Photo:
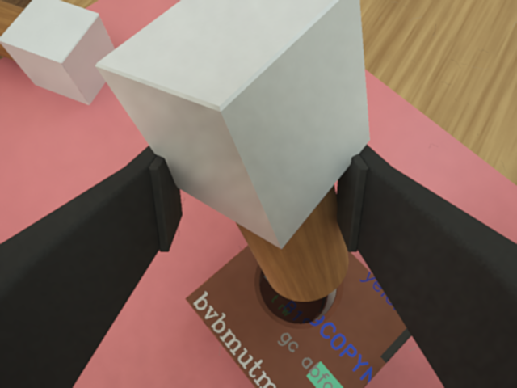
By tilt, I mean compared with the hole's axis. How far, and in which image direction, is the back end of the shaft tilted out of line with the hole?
16° to the left

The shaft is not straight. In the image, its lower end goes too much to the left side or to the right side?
right

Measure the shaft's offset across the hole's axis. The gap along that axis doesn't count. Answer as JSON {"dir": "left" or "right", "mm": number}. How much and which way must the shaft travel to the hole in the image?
{"dir": "left", "mm": 0.9}

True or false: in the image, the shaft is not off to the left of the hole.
True

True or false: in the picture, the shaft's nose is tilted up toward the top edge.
False

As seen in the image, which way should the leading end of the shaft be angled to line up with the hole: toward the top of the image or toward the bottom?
top

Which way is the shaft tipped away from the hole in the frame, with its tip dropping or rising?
dropping

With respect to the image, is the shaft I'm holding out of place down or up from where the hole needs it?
up

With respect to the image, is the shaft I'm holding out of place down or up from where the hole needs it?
up

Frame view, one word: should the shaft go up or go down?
down
